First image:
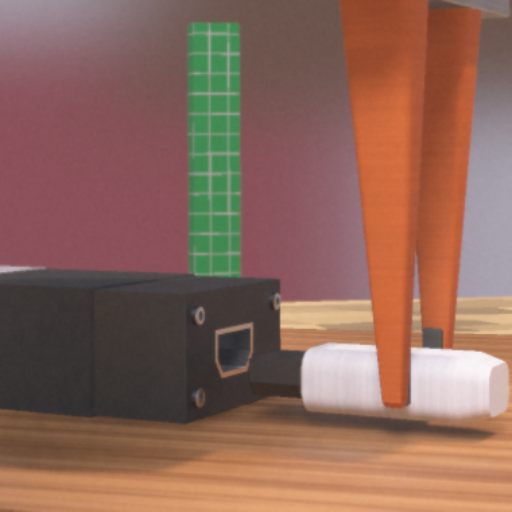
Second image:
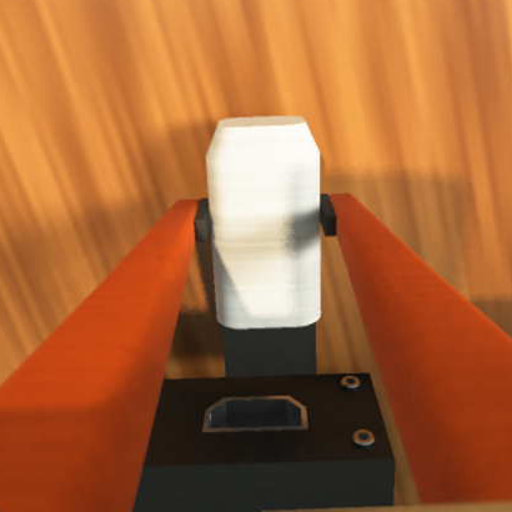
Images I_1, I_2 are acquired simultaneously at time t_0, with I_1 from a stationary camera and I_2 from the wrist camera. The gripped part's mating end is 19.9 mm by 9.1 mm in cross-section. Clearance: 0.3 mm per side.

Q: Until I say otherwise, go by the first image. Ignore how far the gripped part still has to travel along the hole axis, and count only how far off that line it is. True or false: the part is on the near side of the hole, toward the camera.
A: True

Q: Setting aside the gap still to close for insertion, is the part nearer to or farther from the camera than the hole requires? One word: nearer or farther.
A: nearer

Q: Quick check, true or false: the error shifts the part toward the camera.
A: True

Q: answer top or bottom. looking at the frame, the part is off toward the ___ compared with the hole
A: bottom
